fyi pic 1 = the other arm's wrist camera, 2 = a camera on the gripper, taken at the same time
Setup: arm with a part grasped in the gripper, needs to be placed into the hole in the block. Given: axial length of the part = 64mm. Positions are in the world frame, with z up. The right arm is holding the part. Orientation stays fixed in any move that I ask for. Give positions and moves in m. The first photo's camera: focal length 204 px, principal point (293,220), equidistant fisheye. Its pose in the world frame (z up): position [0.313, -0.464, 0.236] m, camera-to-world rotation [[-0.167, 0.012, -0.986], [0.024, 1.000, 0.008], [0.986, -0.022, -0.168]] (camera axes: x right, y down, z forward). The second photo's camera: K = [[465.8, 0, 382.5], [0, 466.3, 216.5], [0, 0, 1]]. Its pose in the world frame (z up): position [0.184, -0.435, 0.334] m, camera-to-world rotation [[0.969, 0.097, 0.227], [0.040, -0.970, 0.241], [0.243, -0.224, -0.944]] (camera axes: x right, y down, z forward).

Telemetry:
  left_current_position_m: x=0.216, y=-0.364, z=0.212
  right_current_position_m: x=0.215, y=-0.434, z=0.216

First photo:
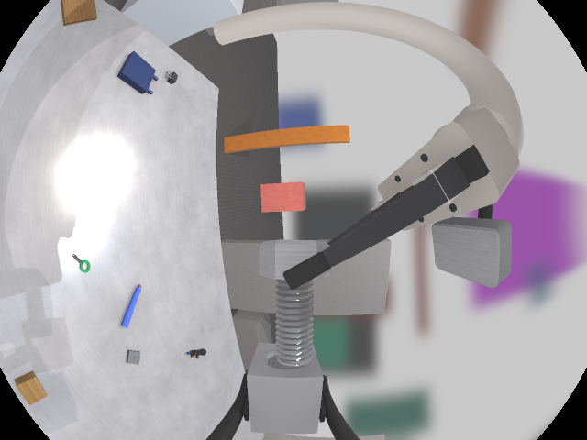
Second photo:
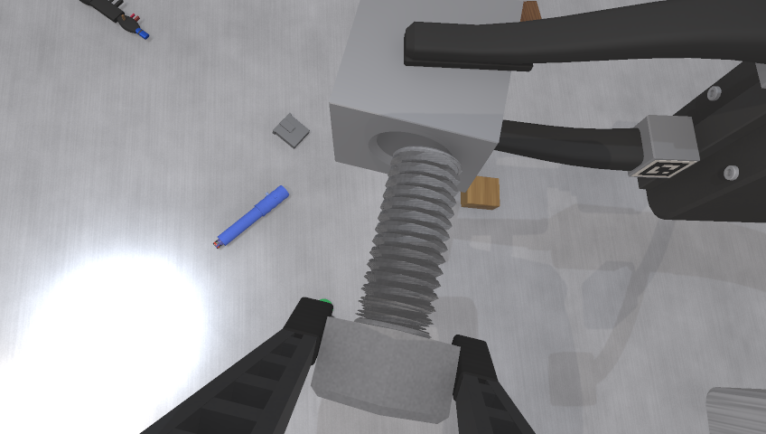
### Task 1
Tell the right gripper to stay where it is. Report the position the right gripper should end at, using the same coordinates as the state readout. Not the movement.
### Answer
x=0.215, y=-0.434, z=0.216
